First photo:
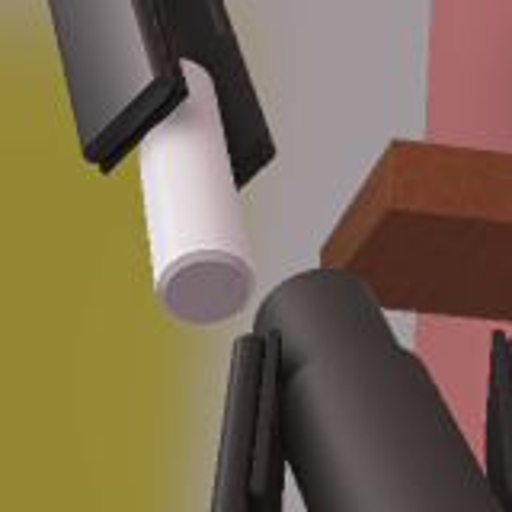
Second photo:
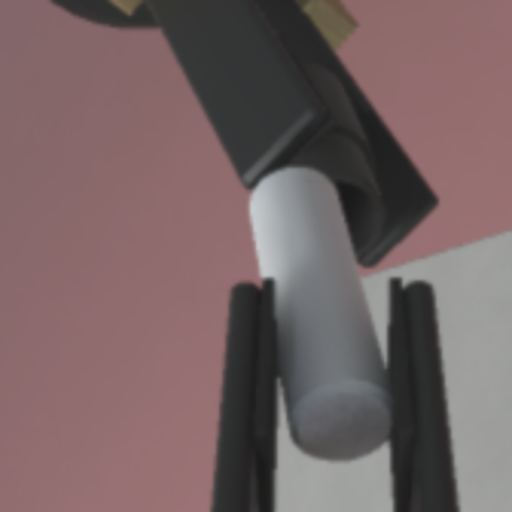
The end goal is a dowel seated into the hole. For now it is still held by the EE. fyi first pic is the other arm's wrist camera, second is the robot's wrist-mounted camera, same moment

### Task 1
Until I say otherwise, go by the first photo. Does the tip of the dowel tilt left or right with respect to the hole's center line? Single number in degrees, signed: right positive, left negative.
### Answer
-7
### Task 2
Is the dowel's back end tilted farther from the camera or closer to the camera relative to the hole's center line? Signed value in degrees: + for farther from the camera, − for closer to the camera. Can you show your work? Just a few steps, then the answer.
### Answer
Tip at (206, 292)
30 mm back along its center line: (184, 162)
If it were straight, that would be at (165, 180)
The difference has a component of 11.5 px closer to the camera
At about 5.91 px/mm, that's 11.5 / 5.91 = 1.9 mm
Its back end leans asin(1.9 / 30) = 4° that way, so its tip points farther from the camera
=> -4
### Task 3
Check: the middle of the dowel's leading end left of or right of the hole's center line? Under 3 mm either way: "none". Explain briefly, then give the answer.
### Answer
Tip at (206, 292), hole at (314, 320)
Gap along the axis ≈ 11.0 mm
Pushed straight in, it lands at (224, 341)
Its miss has a component of 91.1 px left
Scale that way ≈ 7.88 px/mm
Offset = 91.1 / 7.88 = 11.6 mm
=> Left
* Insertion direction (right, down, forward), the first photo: [0.30, 0.61, -0.73]
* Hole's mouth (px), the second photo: (335, 220)
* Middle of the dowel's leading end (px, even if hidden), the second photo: (293, 201)
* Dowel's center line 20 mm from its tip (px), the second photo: (311, 281)
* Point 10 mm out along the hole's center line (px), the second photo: (345, 248)
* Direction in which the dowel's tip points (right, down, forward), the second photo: [-0.13, -0.61, 0.78]
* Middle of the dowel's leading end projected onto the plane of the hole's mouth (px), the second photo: (285, 172)
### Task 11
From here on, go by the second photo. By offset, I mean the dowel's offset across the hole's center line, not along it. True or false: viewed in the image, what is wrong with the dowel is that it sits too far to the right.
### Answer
False
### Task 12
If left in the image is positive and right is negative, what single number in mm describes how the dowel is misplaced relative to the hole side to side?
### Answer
+5.4 mm
